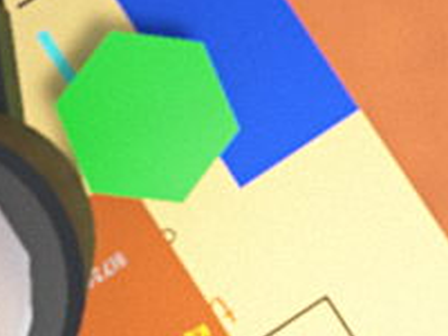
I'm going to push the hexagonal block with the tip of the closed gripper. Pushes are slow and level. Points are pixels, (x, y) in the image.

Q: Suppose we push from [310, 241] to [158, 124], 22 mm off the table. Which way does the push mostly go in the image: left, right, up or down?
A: left

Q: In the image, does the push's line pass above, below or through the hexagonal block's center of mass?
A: Through it

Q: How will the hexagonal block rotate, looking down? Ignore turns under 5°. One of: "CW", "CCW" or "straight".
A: straight
